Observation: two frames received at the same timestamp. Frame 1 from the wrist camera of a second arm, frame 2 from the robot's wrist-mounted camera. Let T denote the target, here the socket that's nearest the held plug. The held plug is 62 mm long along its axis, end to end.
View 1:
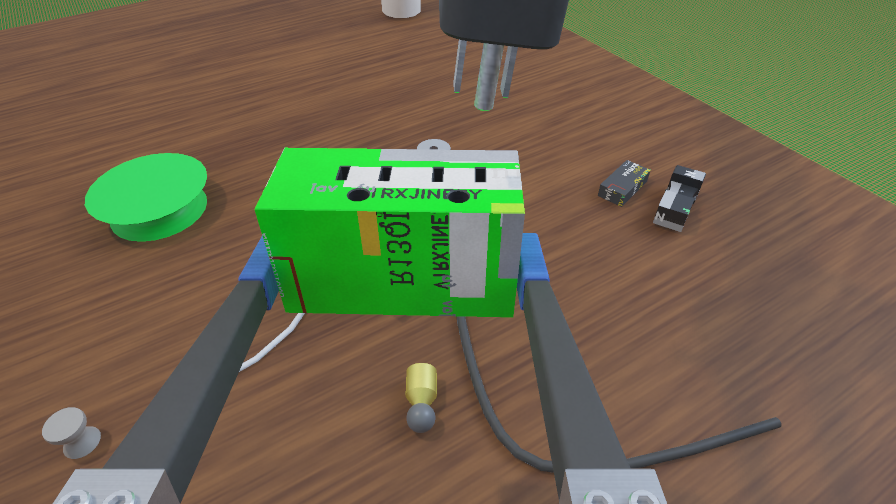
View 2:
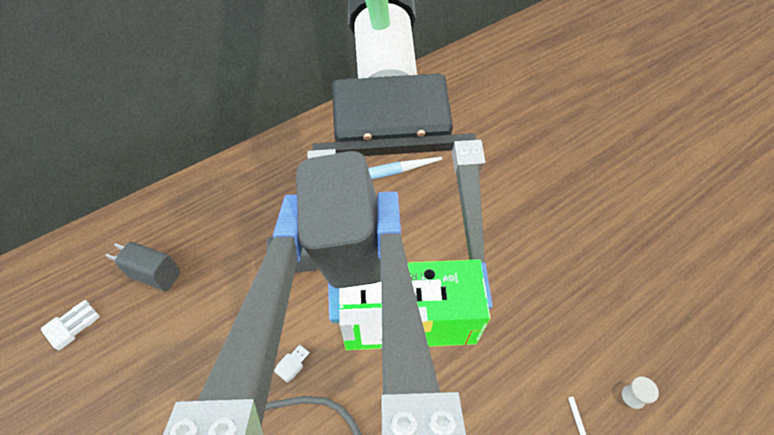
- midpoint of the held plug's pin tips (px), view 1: [481, 99]
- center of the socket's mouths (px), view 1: [458, 184]
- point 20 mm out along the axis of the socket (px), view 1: [459, 121]
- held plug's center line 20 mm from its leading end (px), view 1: [494, 16]
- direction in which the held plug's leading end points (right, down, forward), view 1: [-0.12, 0.78, 0.61]
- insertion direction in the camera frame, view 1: [0.01, 0.74, 0.67]
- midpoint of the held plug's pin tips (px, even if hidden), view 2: [362, 262]
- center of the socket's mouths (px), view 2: [375, 286]
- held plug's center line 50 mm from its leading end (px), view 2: [340, 213]
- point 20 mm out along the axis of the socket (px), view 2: [374, 270]
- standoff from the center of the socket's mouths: 27.0 mm
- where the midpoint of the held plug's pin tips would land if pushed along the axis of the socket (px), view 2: [364, 285]
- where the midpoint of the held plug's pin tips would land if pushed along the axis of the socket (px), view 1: [478, 186]
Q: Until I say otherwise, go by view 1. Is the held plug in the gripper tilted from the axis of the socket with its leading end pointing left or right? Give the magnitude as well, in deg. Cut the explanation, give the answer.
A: left, 7°
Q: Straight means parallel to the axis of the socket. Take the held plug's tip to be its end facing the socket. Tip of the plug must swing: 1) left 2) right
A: 2
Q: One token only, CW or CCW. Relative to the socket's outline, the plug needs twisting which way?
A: CW
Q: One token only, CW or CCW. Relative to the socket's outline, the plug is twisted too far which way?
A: CCW
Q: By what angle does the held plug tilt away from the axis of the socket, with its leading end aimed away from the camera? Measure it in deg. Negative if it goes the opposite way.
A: -5
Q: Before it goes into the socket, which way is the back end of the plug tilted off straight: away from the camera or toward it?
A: The back end is tilted 5° away from the camera.
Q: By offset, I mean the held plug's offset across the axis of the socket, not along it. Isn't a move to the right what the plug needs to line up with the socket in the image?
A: No
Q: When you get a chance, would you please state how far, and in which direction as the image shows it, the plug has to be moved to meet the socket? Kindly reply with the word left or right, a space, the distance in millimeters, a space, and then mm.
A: left 5.6 mm
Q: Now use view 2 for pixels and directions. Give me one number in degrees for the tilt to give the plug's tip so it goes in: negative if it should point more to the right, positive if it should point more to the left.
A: +7°
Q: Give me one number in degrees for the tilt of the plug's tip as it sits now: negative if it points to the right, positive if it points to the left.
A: -7°
